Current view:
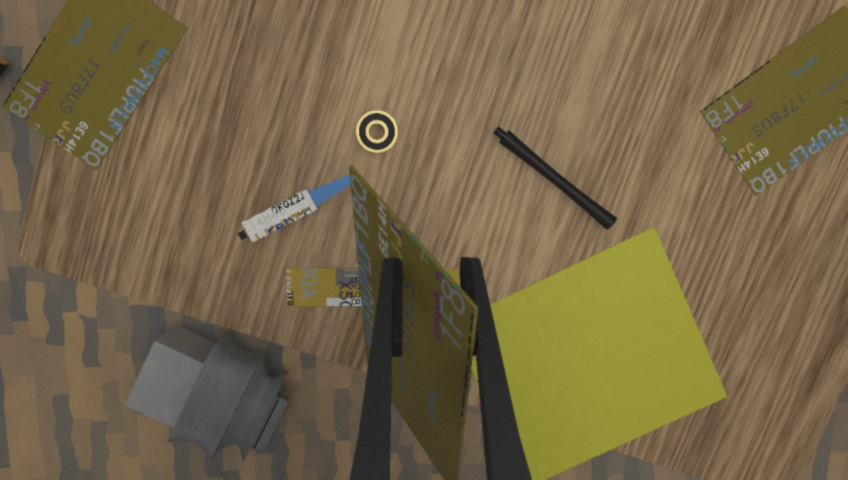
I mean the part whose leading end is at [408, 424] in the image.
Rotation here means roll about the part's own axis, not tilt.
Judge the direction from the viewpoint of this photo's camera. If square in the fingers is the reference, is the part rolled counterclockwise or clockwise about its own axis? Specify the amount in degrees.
Counterclockwise, 31 deg

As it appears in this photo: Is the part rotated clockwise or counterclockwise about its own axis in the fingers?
Counterclockwise

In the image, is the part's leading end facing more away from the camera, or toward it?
Away

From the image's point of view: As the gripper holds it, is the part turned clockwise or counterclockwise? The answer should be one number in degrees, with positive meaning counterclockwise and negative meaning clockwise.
31
